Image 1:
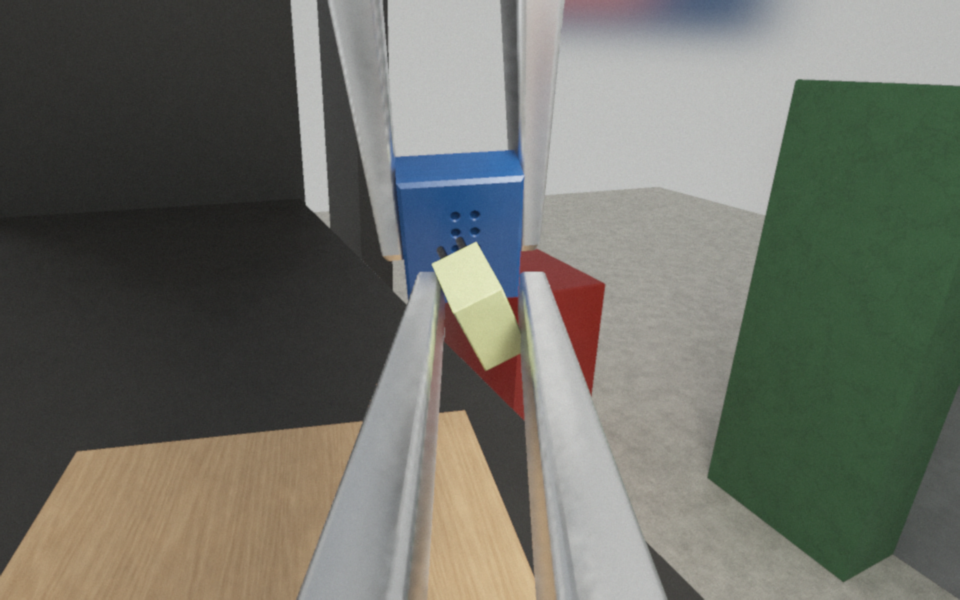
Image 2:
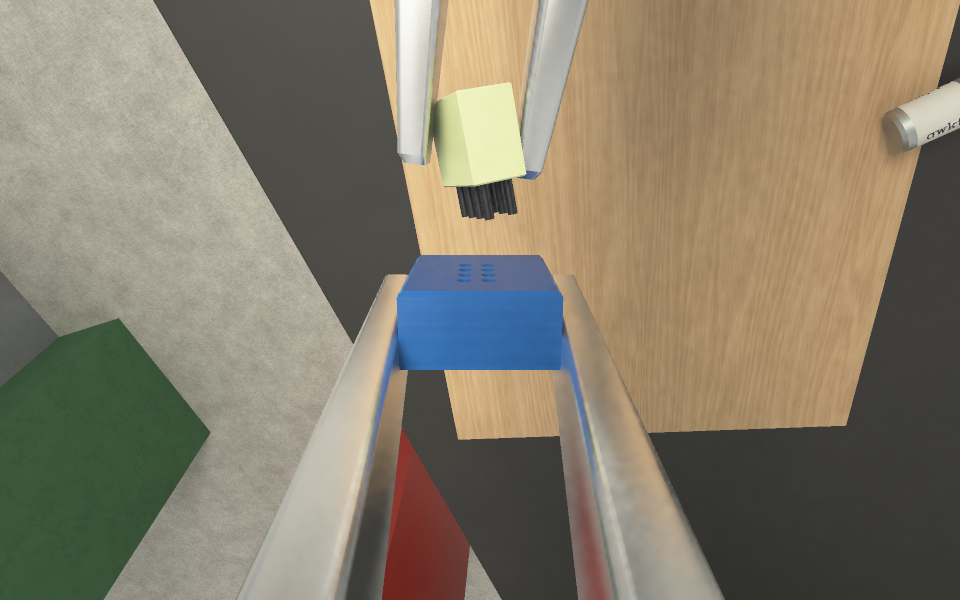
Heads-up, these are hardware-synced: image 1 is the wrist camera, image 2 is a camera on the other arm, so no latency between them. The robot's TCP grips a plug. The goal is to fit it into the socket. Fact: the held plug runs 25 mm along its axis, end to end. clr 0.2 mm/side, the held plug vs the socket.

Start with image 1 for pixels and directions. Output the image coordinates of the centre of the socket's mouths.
[465, 240]

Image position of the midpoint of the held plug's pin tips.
[460, 266]

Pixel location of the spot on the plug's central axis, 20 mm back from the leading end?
[486, 318]

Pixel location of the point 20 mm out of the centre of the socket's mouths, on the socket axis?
[474, 286]

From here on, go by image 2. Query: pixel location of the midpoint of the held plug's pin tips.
[488, 215]

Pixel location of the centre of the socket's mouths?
[476, 272]

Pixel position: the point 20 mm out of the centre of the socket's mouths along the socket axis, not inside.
[476, 179]

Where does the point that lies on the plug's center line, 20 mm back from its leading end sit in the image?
[470, 118]

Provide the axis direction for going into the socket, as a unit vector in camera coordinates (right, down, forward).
[0.00, 0.97, 0.26]

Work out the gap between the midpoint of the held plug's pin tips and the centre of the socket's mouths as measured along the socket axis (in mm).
12.6 mm

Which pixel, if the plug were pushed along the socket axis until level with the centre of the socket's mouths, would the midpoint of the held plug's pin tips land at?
[488, 273]

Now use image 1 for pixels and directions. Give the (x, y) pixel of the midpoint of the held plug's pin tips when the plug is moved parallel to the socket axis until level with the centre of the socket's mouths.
[455, 238]

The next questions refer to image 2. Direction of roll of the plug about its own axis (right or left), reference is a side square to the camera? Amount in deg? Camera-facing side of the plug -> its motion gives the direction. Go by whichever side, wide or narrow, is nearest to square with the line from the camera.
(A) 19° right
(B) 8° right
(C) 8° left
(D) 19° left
A

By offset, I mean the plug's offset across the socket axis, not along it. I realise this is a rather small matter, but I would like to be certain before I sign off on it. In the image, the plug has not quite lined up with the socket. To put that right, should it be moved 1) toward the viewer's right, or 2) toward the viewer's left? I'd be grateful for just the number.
2

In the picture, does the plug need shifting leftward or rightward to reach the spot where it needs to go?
It needs shifting leftward.

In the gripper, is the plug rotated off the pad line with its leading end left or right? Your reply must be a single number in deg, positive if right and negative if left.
18

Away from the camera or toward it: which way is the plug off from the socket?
toward

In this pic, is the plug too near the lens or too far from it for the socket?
Too near

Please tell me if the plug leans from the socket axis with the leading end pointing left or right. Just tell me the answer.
Right

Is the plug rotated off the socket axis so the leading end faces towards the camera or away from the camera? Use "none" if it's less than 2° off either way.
none

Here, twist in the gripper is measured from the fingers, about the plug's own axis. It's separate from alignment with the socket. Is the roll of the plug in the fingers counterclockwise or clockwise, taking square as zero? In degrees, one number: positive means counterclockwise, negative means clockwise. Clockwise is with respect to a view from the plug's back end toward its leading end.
20

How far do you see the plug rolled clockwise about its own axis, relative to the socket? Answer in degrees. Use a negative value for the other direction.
-20

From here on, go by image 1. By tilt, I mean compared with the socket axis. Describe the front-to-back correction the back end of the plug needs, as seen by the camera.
Leaning toward the camera

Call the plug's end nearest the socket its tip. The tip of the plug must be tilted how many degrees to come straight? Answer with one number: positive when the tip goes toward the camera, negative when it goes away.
-2°
